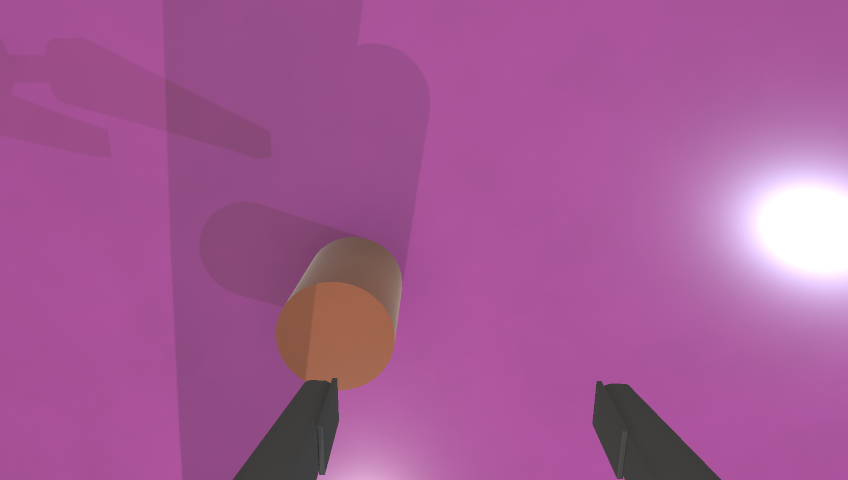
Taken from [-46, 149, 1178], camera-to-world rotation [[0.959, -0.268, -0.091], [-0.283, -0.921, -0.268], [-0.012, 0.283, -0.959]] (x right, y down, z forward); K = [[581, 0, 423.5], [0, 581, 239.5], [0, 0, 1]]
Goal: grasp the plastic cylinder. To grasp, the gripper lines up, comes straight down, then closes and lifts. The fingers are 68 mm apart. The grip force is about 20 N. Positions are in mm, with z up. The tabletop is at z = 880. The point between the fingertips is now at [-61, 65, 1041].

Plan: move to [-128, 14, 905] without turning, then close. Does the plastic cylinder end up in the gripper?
No.

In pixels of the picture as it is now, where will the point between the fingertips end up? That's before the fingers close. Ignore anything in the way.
[354, 370]

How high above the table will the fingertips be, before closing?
25 mm

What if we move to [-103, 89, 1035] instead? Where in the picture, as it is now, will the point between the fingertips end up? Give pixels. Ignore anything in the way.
[293, 351]
